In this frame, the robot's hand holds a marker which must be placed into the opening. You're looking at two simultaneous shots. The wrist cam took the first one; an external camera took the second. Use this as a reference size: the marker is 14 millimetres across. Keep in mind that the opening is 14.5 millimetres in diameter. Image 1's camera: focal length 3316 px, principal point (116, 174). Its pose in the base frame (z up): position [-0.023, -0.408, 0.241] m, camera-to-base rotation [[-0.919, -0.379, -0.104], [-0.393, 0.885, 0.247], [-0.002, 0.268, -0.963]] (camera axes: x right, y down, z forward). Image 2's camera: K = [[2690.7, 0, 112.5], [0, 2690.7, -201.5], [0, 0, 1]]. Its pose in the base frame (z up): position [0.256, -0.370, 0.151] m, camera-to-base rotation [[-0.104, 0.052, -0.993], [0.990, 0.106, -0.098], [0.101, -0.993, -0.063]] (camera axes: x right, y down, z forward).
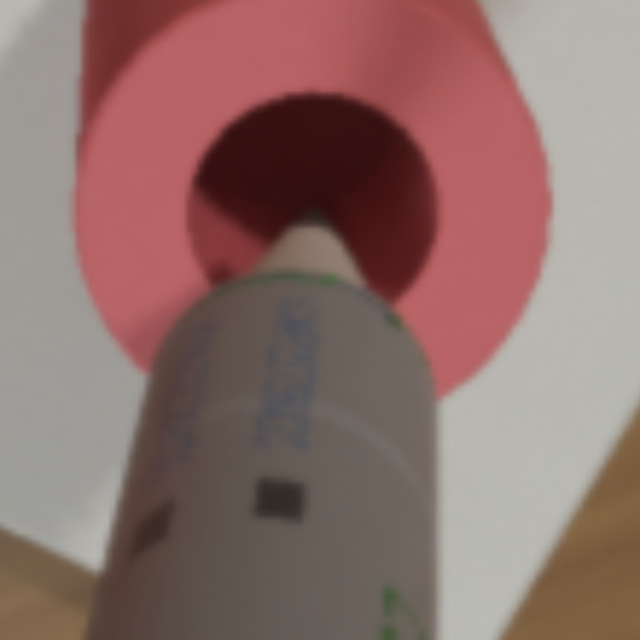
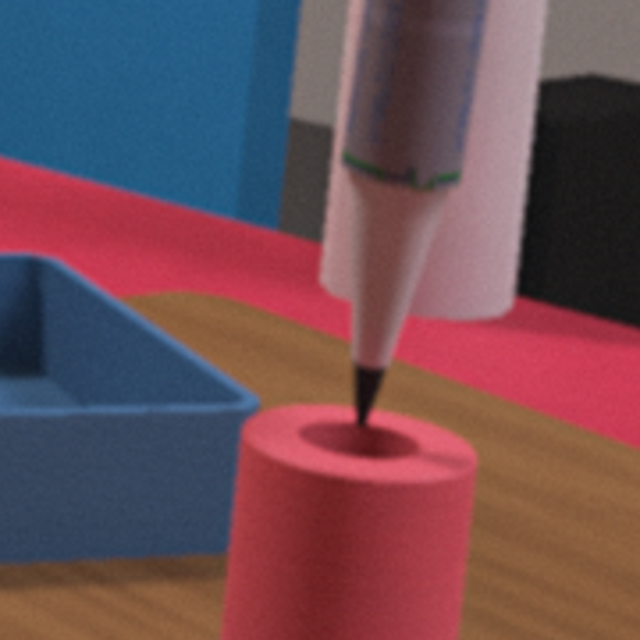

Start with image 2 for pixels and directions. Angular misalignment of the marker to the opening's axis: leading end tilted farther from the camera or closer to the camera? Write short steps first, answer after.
If it were straight, the marker would be seen about 74° from end-on
It's seen about 69° from end-on
Its back end leans 74 - 69 = 5° closer to the camera, so its leading end points farther from the camera
Answer: Farther

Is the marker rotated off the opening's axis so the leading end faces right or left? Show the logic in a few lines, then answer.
Leading end at (361, 424)
30 mm back along its center line: (399, 176)
If it were straight, that would be at (388, 170)
The difference has a component of 11.5 px right
At about 8.75 px/mm, that's 11.5 / 8.75 = 1.3 mm
Its back end leans asin(1.3 / 30) = 2° that way, so its leading end points left
Answer: Left

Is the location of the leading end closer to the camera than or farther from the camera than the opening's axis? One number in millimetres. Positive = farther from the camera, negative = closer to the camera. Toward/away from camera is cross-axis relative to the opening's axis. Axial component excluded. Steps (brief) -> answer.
Image 2: leading end at (361, 424), opening at (359, 440)
Image 1: leading end at (313, 222), opening at (312, 214)
Let g be the gap along the axis, d the offset away from image 2's camera, and s the offset to the right in image 2
s ≈ -0.1 mm
In image 2 it looks 1.8 mm out along the axis: 0.96 g + 0.28 d = 1.8
In image 1 it looks 0.0 mm across the axis (right is positive): 0.81 d - 0.59 s = 0.0
Solving: g = 1.9 mm, d = -0.1 mm
Answer: -0.1

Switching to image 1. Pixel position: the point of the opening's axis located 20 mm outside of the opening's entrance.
(334, 323)

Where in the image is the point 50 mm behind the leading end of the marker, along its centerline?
(272, 565)

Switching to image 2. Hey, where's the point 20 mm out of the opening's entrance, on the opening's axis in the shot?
(378, 271)

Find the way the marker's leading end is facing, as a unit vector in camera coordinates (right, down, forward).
[-0.13, 0.98, 0.15]

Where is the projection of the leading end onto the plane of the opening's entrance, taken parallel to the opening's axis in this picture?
(359, 440)

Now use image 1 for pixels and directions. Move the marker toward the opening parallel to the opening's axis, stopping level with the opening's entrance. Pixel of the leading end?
(311, 212)
